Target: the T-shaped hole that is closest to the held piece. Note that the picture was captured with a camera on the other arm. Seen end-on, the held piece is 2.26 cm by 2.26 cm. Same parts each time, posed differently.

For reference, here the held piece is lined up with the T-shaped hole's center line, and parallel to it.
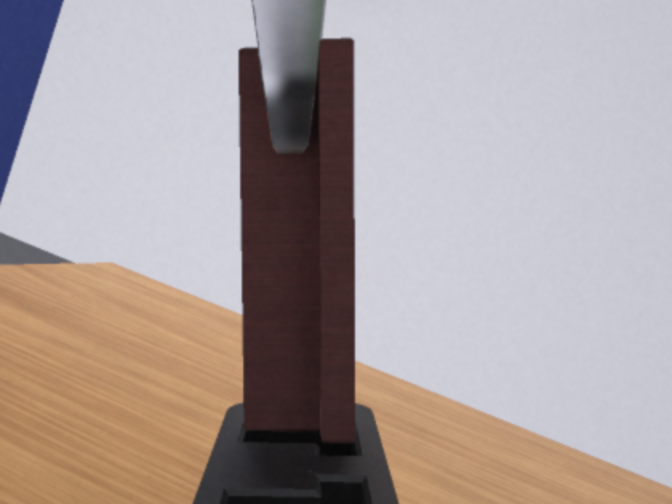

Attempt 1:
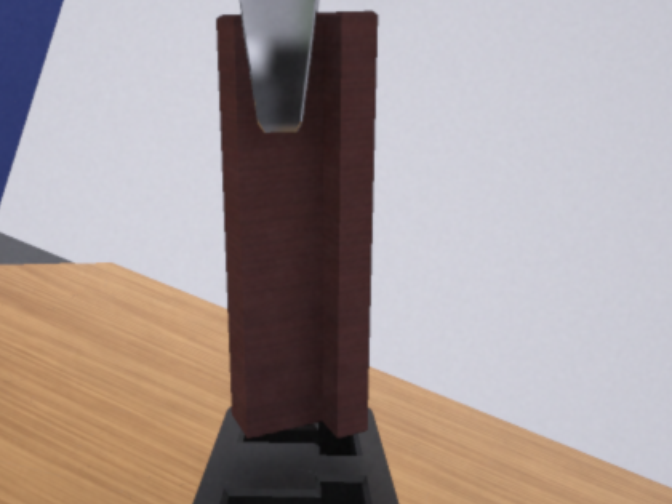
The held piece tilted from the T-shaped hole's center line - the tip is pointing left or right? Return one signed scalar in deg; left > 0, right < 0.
0.0
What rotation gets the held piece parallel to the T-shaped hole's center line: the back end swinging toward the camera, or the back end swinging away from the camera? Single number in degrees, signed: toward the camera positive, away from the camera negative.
-12.8
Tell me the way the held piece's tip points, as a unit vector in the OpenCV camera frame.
[0.02, 0.95, 0.30]

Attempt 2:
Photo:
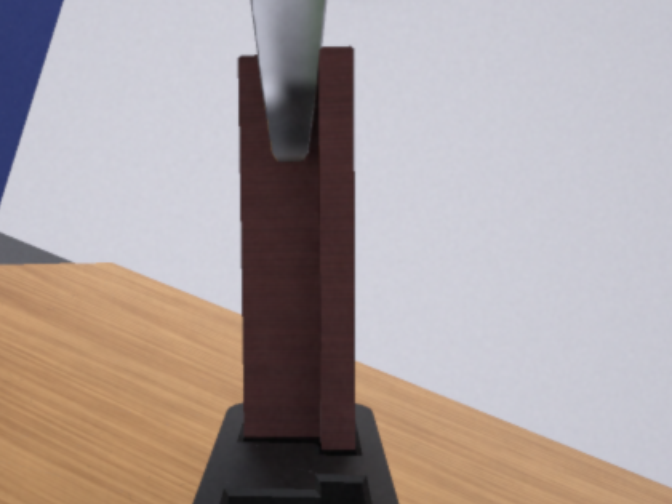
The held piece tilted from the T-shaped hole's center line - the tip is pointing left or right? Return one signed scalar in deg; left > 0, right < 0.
0.0
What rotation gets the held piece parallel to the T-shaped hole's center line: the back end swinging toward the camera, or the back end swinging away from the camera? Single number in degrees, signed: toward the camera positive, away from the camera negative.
-0.6
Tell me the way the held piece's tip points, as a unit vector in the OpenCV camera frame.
[0.01, 1.00, 0.09]

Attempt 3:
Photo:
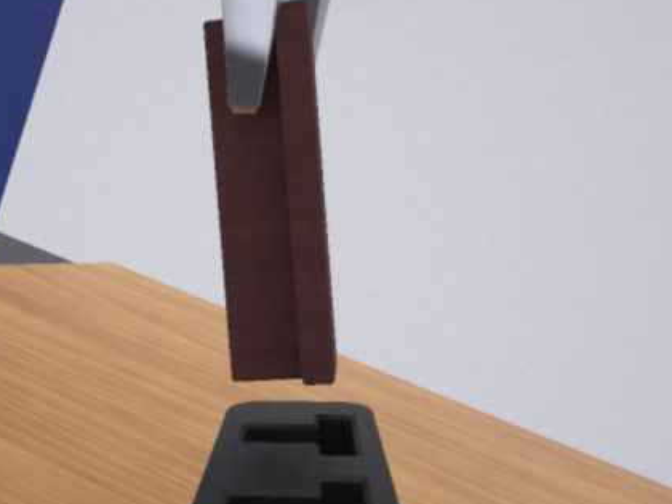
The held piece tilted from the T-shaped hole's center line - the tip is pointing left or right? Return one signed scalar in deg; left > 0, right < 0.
-3.9
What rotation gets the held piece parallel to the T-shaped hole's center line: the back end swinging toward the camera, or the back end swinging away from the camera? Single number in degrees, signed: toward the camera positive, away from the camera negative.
2.9
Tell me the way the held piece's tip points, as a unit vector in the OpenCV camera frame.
[0.08, 1.00, 0.03]

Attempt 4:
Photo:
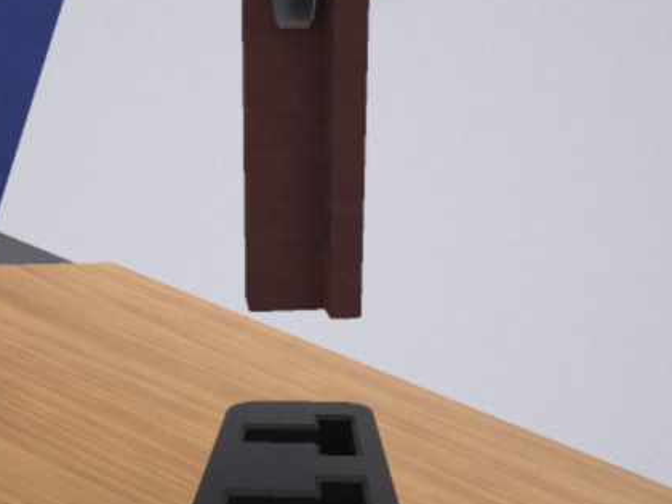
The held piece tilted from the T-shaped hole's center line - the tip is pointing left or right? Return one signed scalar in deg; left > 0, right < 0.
0.7
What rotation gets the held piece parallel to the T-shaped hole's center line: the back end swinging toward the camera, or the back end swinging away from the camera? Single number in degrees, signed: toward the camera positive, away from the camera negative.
-7.9
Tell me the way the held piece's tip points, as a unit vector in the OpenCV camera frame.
[0.01, 0.98, 0.22]

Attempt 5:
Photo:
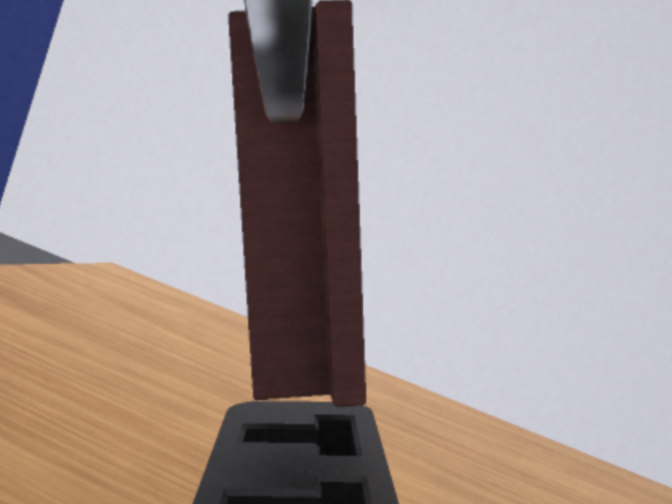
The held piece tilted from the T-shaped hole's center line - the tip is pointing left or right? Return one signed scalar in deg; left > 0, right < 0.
-2.4
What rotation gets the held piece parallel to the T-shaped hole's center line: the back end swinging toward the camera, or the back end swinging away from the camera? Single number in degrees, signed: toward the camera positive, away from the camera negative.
-5.5
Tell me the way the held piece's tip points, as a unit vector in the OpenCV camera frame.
[0.06, 0.98, 0.18]

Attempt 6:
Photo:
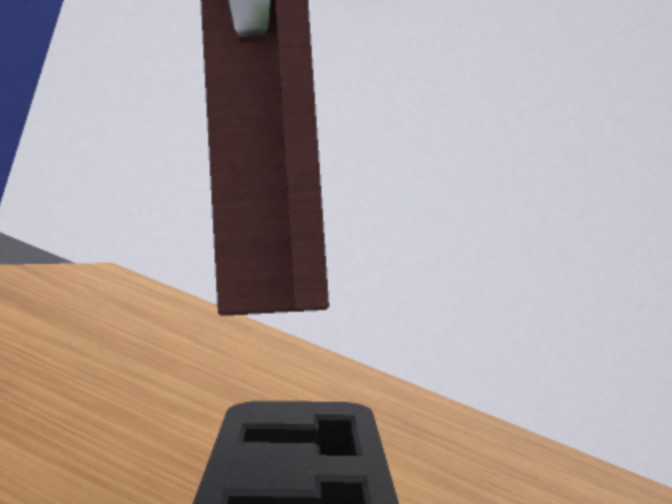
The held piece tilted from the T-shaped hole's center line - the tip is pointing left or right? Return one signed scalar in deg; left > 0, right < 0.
-3.0
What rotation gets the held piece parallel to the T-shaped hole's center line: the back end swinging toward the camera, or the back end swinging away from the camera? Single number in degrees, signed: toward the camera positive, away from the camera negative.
9.7
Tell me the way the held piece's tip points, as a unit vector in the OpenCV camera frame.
[0.06, 0.99, -0.09]

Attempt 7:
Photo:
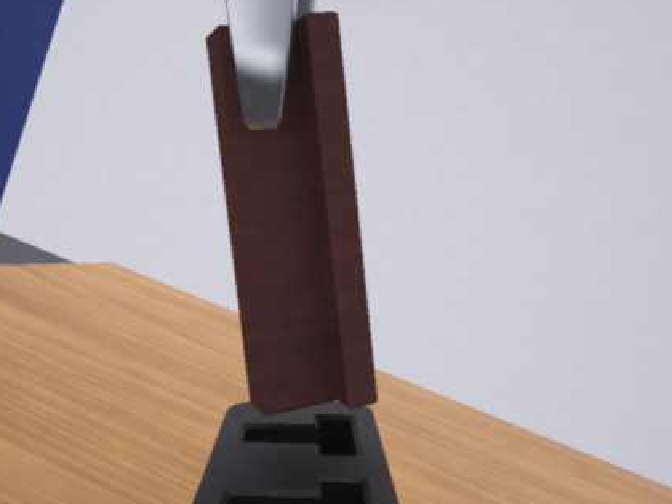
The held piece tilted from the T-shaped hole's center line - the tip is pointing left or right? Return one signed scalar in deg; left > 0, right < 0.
-5.8
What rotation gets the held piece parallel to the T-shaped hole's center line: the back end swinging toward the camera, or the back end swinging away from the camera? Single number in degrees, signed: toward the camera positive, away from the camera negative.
-1.5
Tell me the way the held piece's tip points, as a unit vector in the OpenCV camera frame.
[0.12, 0.99, 0.10]
